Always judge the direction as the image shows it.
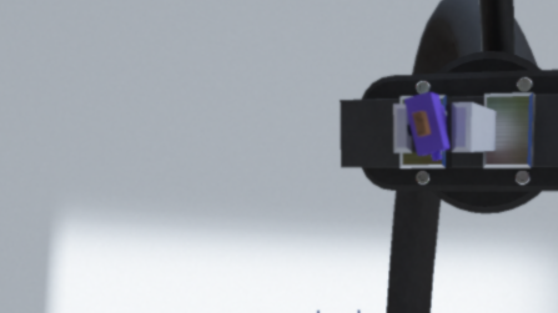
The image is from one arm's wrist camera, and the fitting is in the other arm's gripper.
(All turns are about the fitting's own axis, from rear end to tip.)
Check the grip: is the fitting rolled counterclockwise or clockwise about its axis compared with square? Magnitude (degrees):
14.2° counterclockwise
